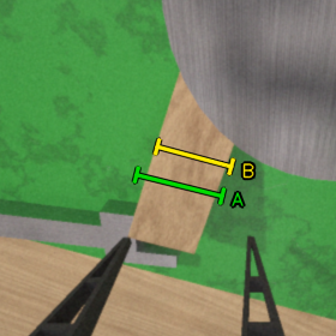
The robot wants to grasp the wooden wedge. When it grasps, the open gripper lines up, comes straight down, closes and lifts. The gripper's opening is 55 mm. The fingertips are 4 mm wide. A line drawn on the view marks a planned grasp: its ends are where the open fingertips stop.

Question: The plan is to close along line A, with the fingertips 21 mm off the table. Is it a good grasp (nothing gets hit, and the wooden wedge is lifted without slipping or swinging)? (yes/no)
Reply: yes
